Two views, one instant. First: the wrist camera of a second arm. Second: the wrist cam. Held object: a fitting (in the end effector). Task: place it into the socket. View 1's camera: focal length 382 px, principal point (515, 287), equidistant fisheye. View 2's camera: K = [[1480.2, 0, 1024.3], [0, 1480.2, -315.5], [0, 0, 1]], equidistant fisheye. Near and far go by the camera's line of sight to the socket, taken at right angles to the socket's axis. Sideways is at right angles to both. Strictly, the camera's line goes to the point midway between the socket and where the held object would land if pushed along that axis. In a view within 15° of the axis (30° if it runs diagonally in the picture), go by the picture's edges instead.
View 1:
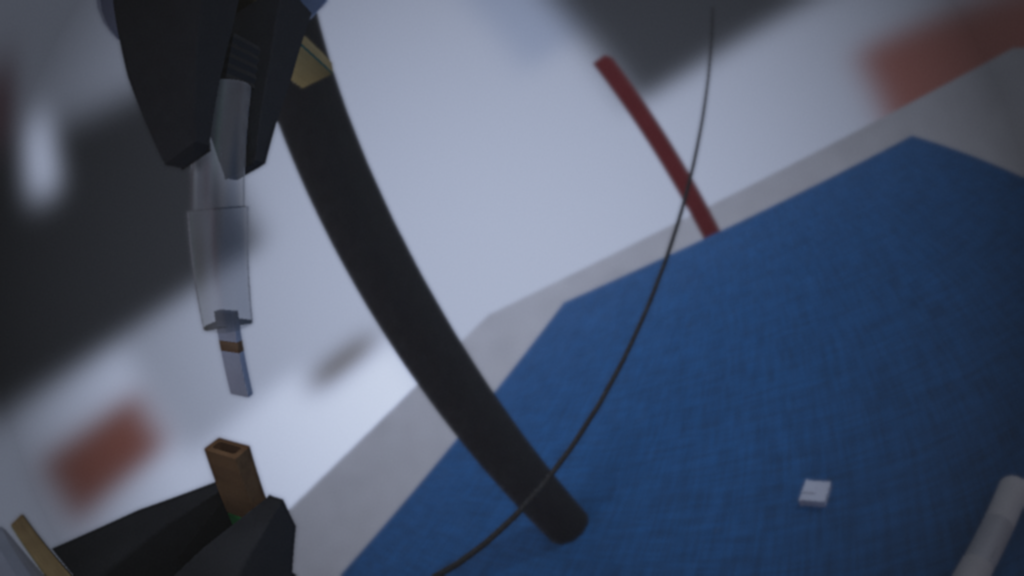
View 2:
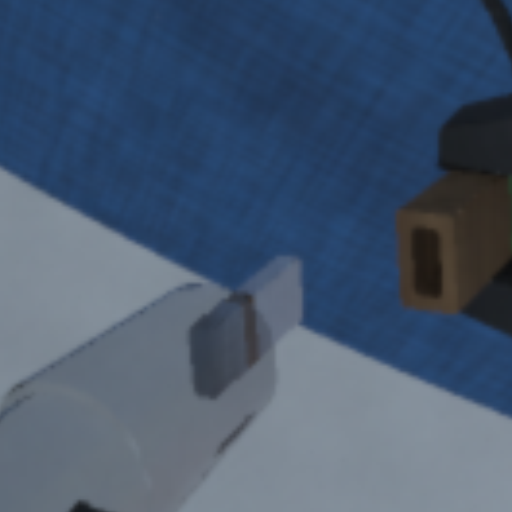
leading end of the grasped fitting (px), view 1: (241, 394)
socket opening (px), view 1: (226, 447)
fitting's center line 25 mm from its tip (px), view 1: (222, 282)
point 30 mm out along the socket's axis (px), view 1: (197, 304)
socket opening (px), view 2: (426, 262)
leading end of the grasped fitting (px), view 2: (291, 286)
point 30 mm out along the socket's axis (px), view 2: (286, 386)
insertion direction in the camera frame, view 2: [-0.02, 0.05, 1.00]
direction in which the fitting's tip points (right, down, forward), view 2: [-0.08, 0.05, 1.00]
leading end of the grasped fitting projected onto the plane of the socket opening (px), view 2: (327, 259)
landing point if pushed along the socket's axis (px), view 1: (248, 425)
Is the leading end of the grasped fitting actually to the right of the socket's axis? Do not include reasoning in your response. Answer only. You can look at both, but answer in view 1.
yes
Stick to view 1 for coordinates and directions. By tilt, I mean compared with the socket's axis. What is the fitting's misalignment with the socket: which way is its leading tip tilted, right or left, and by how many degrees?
Right, 2.2 degrees
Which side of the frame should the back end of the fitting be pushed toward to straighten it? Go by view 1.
Right
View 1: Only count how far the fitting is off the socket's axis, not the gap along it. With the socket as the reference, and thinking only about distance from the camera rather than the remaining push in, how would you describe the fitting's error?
Further from the camera than the target
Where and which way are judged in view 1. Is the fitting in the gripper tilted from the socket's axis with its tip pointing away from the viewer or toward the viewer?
away
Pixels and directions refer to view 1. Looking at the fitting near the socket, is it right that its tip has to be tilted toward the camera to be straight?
Yes
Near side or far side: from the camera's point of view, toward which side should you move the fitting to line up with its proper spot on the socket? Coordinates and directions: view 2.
Near side
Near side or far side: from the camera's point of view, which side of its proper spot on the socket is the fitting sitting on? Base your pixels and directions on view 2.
Far side
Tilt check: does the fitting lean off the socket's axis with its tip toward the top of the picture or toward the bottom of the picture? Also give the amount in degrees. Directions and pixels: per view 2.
2.0° up
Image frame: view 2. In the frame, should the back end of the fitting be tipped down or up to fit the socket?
up
